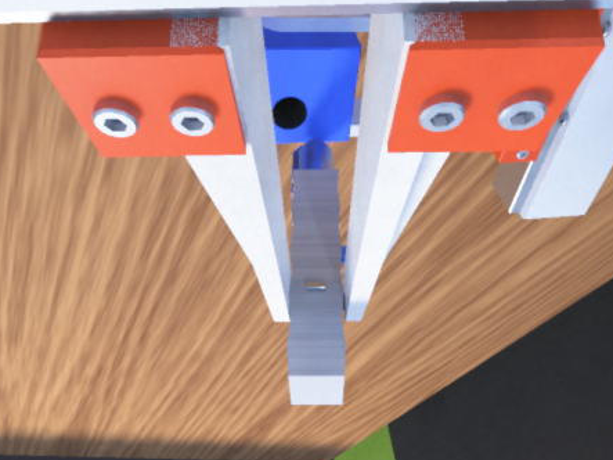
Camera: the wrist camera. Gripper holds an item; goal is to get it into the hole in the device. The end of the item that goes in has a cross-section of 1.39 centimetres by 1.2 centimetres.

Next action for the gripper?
Swing the item's tail end 9° right and 4° toward the camera, pivoting on its leading end. Twist it 5° clockwise, as seen from its tail end. Move the item 6.1 mm left and 13.2 mm toward the camera. Then guide it straight in.
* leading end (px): (315, 147)
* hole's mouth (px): (289, 113)
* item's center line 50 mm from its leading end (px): (316, 256)
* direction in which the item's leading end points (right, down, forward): [0.01, -0.83, 0.56]
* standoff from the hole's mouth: 3.5 mm
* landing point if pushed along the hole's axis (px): (314, 141)
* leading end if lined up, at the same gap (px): (290, 119)
